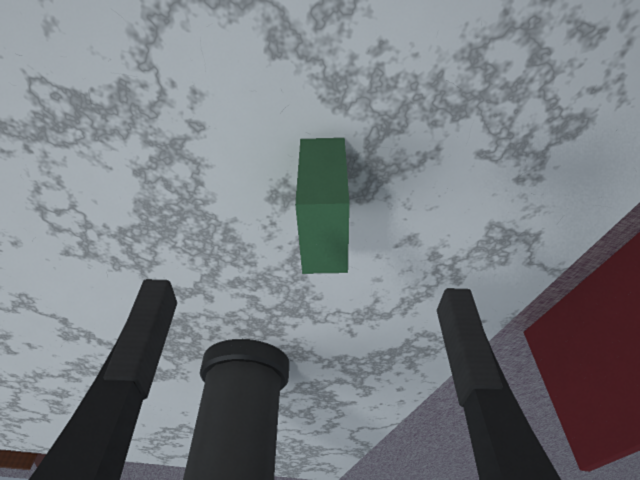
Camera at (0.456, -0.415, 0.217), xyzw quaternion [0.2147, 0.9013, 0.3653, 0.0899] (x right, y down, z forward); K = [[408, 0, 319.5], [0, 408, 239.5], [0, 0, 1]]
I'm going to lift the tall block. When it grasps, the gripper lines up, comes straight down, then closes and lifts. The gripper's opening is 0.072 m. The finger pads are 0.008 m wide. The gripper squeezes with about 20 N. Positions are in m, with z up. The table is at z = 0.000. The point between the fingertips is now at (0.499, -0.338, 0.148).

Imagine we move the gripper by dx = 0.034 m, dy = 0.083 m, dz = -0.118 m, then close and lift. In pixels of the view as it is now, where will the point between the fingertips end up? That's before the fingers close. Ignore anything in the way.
(326, 235)

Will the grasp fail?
No
